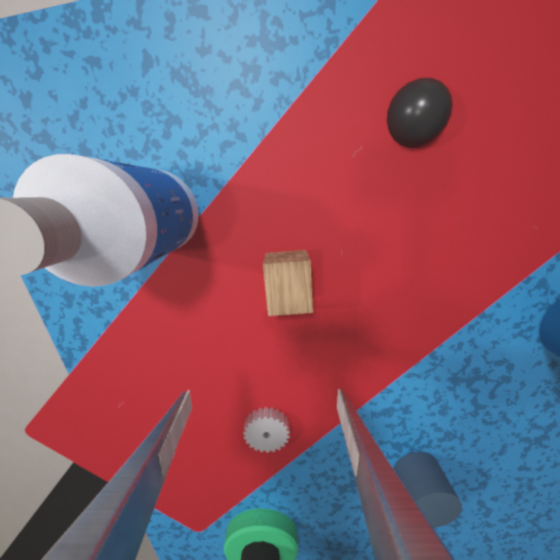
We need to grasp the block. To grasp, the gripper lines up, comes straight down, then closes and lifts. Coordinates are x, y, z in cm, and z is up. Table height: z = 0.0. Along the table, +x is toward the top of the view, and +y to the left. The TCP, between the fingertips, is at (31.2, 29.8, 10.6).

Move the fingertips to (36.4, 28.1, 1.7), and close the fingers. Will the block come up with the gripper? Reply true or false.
true

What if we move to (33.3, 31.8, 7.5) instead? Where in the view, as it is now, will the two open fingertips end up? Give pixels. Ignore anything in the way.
(171, 338) and (298, 337)

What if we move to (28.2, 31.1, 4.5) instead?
(201, 375) and (303, 374)

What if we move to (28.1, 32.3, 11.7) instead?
(146, 460) and (293, 460)

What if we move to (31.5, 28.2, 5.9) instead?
(232, 349) and (346, 348)

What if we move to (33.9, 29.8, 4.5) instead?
(212, 310) and (323, 310)

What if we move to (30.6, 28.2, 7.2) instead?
(230, 372) and (350, 371)

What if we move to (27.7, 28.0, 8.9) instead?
(231, 425) and (356, 424)

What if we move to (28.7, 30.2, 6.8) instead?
(205, 389) and (319, 388)
